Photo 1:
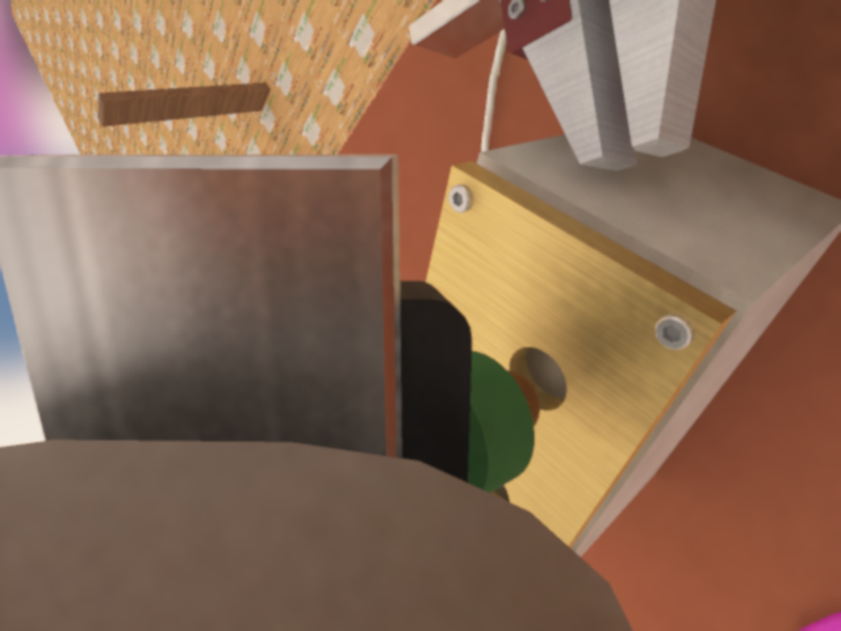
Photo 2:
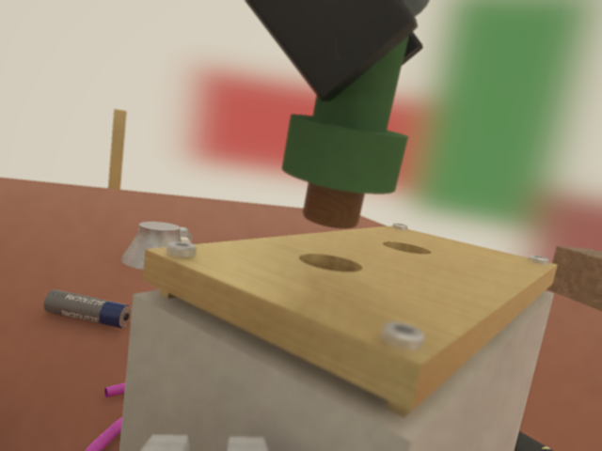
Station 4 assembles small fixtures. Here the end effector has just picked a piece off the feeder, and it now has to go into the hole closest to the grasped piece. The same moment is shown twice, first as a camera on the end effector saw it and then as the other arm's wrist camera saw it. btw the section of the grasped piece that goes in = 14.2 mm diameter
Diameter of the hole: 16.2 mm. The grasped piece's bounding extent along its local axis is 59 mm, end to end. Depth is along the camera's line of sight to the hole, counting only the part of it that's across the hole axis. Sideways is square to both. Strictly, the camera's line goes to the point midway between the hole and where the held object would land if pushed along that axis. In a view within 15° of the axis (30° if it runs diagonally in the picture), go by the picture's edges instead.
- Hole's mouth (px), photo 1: (536, 379)
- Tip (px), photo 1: (515, 400)
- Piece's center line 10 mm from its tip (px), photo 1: (483, 414)
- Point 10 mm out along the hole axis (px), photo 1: (510, 396)
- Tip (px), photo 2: (330, 219)
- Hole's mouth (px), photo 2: (330, 262)
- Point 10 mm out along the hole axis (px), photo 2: (337, 223)
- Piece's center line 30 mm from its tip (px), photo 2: (355, 95)
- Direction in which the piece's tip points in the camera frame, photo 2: [-0.17, 0.94, 0.30]
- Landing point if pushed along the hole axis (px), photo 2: (323, 260)
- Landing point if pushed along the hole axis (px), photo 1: (543, 381)

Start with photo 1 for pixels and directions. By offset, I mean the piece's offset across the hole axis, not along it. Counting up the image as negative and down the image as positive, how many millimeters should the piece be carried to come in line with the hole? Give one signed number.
-1 mm

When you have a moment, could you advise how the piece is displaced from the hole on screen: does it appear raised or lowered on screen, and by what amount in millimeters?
Lowered, 1 mm

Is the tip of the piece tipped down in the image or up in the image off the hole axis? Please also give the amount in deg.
Down, 7°

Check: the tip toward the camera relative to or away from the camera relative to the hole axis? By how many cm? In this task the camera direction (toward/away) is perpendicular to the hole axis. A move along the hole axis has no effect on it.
Toward, 0.1 cm

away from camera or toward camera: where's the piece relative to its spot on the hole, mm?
toward camera, 1 mm

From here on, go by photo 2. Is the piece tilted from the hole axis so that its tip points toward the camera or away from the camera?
Away
